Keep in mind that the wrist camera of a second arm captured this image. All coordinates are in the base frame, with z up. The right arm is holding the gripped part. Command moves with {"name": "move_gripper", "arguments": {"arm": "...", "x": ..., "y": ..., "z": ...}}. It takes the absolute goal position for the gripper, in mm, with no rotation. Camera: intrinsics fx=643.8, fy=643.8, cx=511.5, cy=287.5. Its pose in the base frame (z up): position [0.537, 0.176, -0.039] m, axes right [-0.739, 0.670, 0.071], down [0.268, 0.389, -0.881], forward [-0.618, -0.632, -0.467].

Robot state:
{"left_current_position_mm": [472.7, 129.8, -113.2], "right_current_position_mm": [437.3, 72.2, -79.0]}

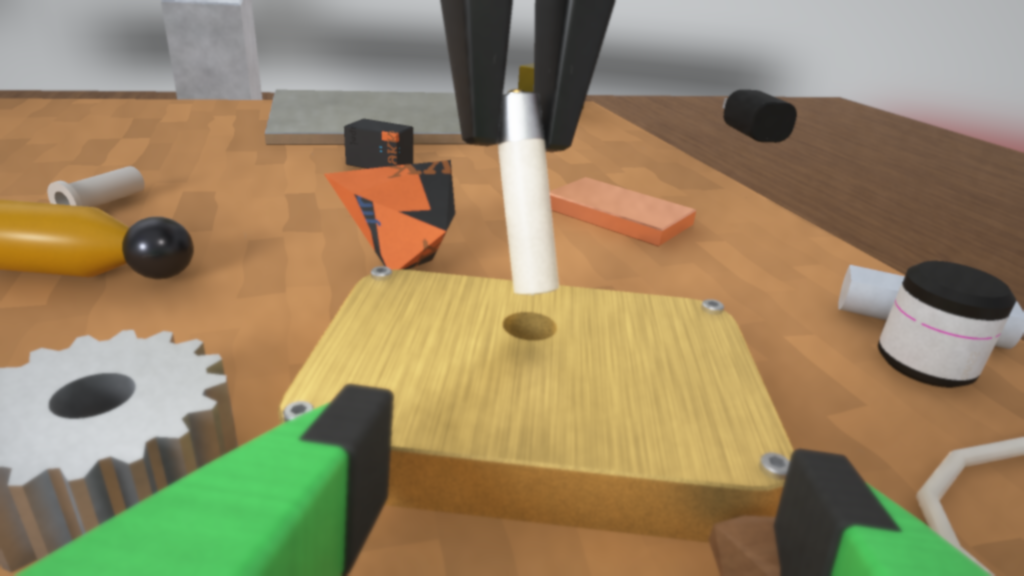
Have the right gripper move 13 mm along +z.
{"name": "move_gripper", "arguments": {"arm": "right", "x": 437.3, "y": 72.2, "z": -66.0}}
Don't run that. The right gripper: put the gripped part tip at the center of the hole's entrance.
{"name": "move_gripper", "arguments": {"arm": "right", "x": 438.2, "y": 71.9, "z": -88.2}}
